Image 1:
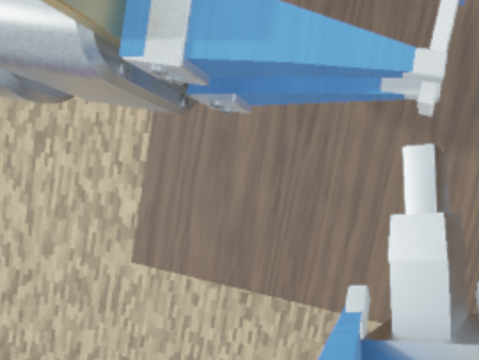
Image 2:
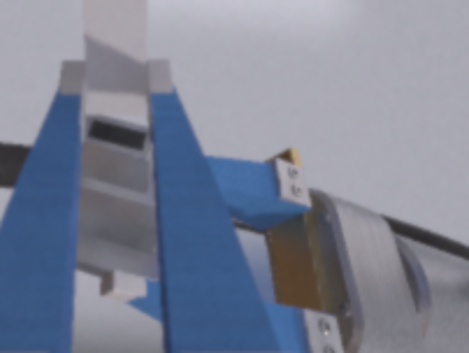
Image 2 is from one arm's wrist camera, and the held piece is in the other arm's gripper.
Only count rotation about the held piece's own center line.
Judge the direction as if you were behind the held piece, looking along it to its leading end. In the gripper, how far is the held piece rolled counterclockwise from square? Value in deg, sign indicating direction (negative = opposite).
15

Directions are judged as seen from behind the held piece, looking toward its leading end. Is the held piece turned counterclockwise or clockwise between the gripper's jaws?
Counterclockwise
